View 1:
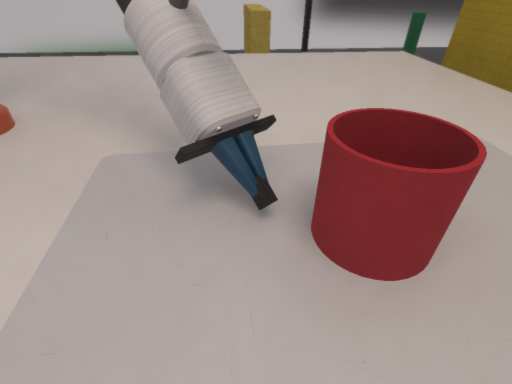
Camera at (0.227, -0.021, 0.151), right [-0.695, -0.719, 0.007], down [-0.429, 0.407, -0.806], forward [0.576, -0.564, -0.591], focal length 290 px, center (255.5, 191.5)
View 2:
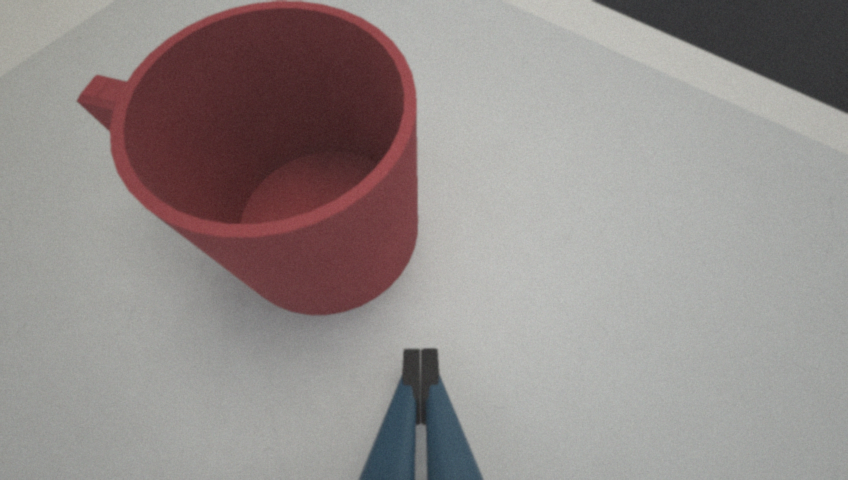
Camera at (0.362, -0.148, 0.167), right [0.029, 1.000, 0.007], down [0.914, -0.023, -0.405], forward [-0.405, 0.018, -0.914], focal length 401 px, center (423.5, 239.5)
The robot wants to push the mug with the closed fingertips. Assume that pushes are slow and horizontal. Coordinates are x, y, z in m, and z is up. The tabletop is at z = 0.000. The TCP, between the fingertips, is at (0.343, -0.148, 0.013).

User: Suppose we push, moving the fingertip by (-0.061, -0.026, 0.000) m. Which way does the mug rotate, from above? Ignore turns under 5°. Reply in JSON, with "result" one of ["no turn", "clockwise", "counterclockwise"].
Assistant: {"result": "counterclockwise"}
